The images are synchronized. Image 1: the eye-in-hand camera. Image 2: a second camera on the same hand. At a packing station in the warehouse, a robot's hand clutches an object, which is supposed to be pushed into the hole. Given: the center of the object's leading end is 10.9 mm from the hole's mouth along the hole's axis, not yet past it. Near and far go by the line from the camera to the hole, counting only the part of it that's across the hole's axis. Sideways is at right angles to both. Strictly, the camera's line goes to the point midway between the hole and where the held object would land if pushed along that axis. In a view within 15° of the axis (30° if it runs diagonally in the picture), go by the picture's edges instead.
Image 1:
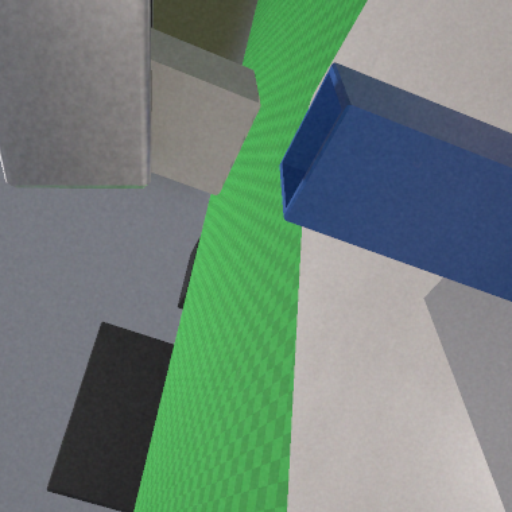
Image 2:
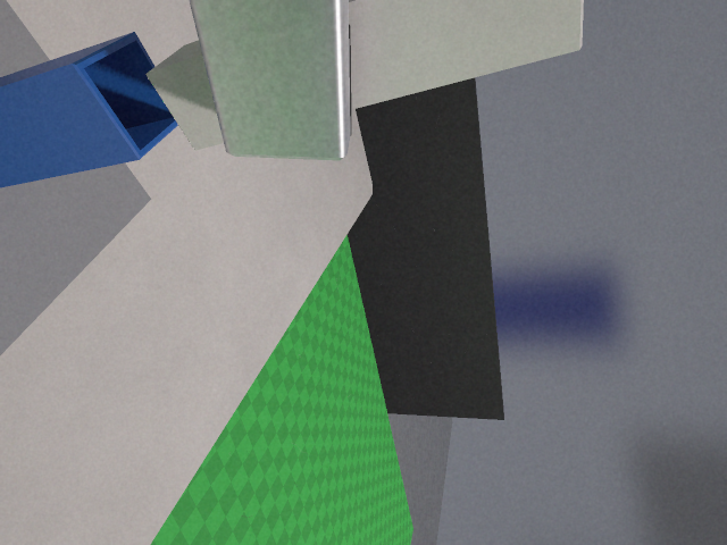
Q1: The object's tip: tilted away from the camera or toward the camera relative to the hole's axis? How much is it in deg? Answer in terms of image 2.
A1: 3° toward
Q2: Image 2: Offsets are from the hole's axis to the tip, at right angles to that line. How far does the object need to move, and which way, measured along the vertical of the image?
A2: 3 mm toward the top
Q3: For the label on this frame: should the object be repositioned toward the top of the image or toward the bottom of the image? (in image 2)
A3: Top
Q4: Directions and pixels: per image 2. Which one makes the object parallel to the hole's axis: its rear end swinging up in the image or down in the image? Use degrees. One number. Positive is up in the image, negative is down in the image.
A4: -2
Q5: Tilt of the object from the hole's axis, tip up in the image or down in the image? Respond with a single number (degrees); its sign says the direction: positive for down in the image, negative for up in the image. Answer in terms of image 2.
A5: 2
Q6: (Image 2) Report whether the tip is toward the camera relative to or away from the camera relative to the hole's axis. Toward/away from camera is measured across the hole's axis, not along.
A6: away
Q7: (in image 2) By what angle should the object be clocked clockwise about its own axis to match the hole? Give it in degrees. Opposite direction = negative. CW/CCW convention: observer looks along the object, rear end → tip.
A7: 1
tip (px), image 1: [237, 133]
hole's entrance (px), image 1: [307, 140]
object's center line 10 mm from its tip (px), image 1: [179, 111]
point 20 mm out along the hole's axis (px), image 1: [191, 95]
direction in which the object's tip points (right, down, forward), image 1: [0.94, 0.29, 0.17]
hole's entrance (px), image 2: [138, 95]
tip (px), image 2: [188, 98]
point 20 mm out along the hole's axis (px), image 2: [217, 73]
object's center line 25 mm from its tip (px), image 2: [297, 63]
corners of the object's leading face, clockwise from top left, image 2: [144, 74], [182, 45], [222, 116], [193, 151]
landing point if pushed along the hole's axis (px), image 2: [147, 108]
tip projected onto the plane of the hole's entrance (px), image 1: [298, 156]
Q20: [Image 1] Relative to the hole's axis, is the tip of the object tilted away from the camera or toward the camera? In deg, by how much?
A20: 3° away
